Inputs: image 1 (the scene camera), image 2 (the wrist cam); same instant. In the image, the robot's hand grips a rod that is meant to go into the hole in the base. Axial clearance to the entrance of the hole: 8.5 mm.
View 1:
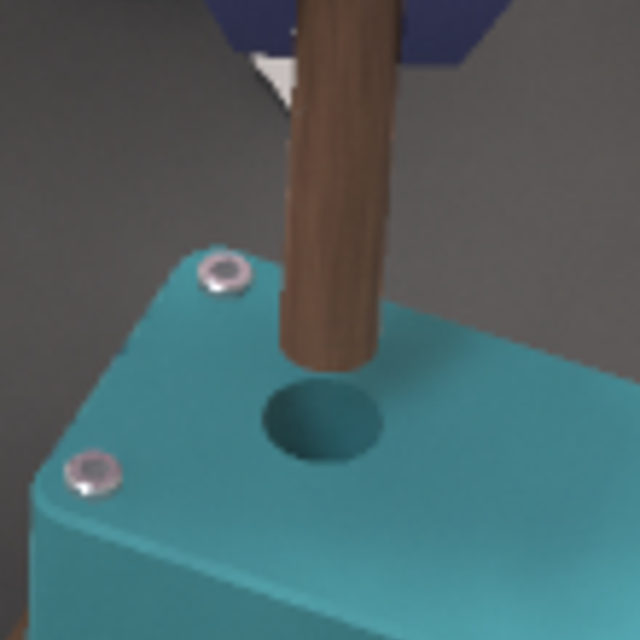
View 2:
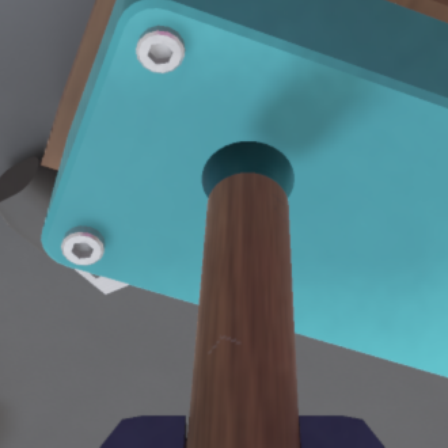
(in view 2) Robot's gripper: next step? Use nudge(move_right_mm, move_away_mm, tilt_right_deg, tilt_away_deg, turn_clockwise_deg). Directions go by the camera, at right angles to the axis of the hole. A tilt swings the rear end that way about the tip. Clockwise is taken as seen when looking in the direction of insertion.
nudge(0.0, 2.0, 1, 4, 0)
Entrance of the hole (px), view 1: (322, 420)
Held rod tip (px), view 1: (328, 341)
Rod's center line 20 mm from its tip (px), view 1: (339, 171)
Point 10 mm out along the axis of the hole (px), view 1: (329, 344)
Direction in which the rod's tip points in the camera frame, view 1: [-0.06, 0.77, 0.64]
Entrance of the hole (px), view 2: (248, 179)
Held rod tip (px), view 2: (248, 208)
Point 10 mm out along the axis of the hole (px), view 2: (248, 230)
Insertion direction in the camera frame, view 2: [0.00, -0.54, 0.84]
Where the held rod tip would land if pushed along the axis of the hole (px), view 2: (247, 166)
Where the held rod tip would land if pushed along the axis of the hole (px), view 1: (322, 405)
